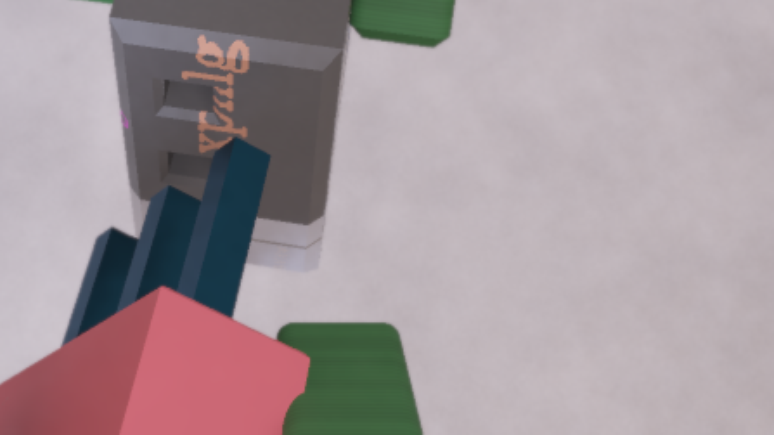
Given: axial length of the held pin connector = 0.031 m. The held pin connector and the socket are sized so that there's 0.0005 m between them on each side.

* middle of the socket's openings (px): (190, 171)
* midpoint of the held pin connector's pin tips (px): (176, 199)
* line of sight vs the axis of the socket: 60 deg
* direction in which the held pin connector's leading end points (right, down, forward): [0.22, -0.73, 0.64]
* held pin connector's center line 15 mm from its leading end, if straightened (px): (141, 355)
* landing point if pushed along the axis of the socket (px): (186, 153)
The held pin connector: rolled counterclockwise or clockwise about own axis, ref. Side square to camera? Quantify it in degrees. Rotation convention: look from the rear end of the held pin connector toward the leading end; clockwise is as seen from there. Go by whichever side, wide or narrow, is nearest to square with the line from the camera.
clockwise, 21 deg
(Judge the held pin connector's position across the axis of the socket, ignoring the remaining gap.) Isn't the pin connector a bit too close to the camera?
Yes
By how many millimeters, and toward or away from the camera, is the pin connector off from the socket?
3.0 mm toward the camera.
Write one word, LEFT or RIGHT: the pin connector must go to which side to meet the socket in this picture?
RIGHT
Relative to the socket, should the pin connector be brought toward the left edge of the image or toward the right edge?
It should be brought toward the right edge.
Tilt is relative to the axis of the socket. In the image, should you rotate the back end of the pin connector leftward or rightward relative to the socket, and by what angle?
Rightward, 3°
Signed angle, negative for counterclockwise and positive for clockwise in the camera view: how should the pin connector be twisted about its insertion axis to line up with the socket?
-31°
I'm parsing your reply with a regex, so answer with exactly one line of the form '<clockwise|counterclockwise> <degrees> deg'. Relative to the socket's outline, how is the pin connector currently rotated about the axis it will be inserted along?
clockwise 31 deg
